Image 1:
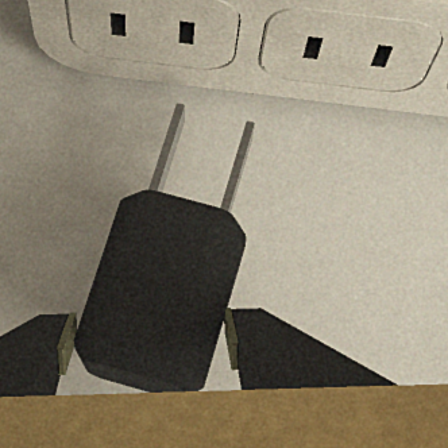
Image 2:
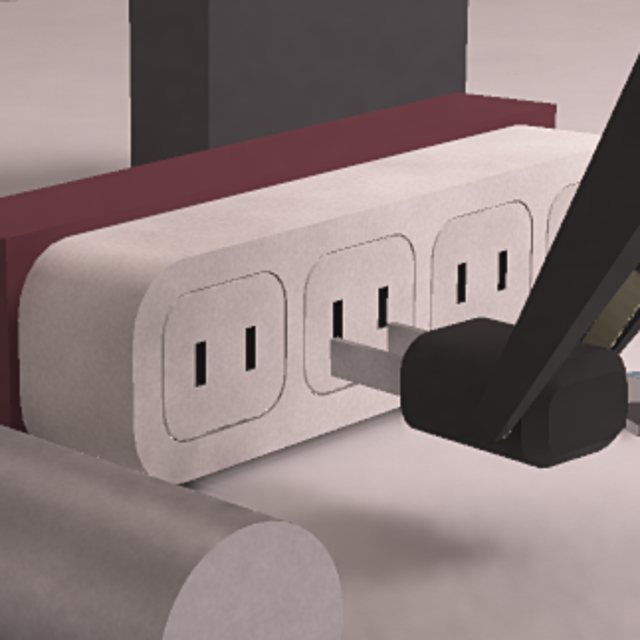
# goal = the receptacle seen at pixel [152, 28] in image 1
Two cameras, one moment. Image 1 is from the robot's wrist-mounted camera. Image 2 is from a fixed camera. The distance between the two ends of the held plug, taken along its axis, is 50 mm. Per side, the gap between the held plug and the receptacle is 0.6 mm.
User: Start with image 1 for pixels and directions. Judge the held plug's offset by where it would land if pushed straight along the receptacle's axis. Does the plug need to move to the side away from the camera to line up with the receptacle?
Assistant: Yes
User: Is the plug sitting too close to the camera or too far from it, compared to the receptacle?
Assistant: Too close
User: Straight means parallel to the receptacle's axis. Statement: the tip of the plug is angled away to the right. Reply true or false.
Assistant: true
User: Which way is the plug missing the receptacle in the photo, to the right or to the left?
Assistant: It's missing it to the right.
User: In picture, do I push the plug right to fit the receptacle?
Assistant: No
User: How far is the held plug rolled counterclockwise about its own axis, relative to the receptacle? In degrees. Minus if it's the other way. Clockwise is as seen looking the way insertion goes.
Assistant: 2
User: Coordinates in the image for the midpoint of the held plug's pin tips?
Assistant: (215, 119)
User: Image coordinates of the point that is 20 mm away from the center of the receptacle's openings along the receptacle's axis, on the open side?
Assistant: (138, 126)
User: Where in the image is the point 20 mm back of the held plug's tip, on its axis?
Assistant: (184, 220)
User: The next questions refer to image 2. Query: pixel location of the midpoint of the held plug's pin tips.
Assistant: (361, 348)
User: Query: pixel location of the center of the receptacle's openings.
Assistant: (225, 356)
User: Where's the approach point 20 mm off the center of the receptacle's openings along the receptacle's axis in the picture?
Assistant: (320, 376)
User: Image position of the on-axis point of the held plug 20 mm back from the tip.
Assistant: (447, 372)
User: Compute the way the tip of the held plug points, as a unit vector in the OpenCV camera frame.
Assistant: [-0.56, -0.23, 0.79]
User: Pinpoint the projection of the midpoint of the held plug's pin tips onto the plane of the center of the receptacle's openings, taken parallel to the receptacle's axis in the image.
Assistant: (278, 331)
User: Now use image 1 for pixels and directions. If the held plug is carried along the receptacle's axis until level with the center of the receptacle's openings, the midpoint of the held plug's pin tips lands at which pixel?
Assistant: (226, 33)
